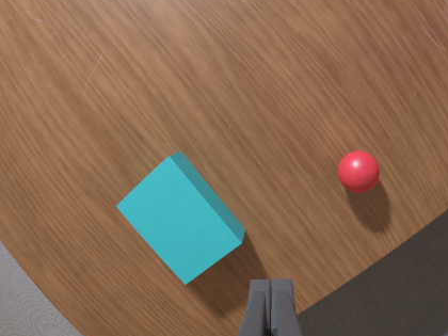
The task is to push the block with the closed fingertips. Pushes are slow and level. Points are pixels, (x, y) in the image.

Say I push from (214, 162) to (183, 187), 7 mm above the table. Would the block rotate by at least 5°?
Yes.
